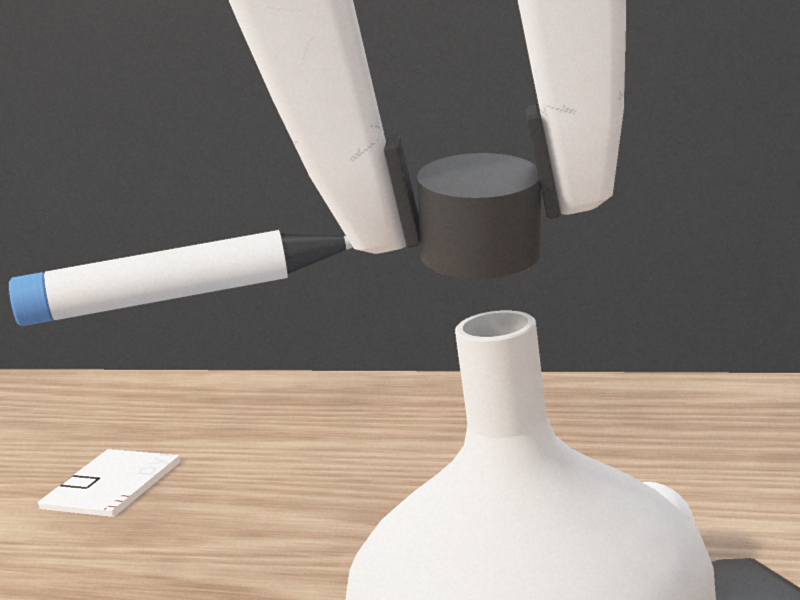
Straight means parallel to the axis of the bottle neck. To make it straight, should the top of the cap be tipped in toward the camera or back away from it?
It should be tipped 6 degrees back away from the camera.

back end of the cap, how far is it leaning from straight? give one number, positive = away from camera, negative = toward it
-6°

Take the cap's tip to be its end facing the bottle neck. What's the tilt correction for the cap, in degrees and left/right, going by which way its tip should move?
5° right

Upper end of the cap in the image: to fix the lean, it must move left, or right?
left

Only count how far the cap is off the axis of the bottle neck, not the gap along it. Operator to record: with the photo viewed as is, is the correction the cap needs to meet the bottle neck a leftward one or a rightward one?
Rightward

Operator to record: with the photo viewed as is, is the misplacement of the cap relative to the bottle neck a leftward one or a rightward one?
Leftward
